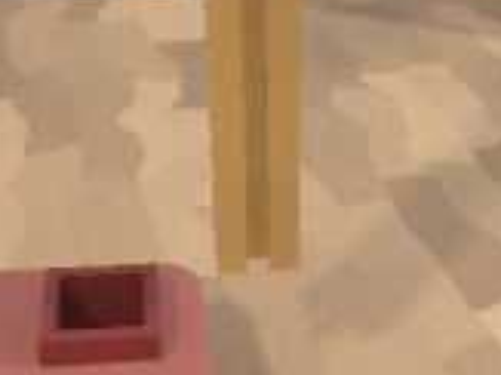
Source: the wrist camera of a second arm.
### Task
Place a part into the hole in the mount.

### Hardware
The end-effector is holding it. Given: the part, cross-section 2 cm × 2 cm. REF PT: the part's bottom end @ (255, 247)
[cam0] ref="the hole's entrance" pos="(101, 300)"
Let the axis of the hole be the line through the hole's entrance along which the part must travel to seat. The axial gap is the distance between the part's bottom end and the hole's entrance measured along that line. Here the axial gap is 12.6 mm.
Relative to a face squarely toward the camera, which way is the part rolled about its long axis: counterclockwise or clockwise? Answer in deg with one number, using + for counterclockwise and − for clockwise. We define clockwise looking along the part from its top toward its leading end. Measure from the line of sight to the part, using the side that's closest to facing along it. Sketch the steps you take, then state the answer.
Across its leading end, its midline runs from (215, 249) to (295, 244)
Square to the camera, that would run from (215, 248) to (295, 246)
So it's rolled about 4° counterclockwise
So: +4
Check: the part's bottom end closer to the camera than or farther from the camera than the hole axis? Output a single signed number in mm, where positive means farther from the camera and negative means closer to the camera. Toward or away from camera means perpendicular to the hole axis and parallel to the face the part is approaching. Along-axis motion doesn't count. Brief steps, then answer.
Leading end at (255, 247), hole at (101, 300)
Gap along the axis ≈ 12.6 mm
Pushed straight in, it lands at (253, 288)
Its miss has a component of 9.3 px farther from the camera
Scale that way ≈ 2.51 px/mm
Offset = 9.3 / 2.51 = 3.7 mm
So: +3.7
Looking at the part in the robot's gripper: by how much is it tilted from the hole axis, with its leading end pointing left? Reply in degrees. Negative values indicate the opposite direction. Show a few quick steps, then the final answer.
Leading end at (255, 247)
50 mm back along its center line: (251, 66)
If it were straight, that would be at (262, 65)
The difference has a component of 11.3 px left
At about 4.37 px/mm, that's 11.3 / 4.37 = 2.6 mm
Its top leans asin(2.6 / 50) = 3° that way, so its leading end points right
So: -3
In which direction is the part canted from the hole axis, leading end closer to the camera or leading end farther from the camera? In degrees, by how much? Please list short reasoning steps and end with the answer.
If it were straight, the part would be seen about 55° from end-on
It's seen about 54° from end-on
Its top leans 55 - 54 = 1° closer to the camera, so its leading end points farther from the camera
So: Farther, 1°
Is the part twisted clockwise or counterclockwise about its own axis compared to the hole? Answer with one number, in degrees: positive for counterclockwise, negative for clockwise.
-2
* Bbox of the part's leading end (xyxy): [213, 221, 300, 274]
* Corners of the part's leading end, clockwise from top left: (213, 226), (290, 221), (300, 268), (217, 274)
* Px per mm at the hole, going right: 4.1
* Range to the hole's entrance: 25.8 cm
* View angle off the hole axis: 52°
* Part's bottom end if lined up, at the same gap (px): (99, 258)
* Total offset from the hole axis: 38.3 mm
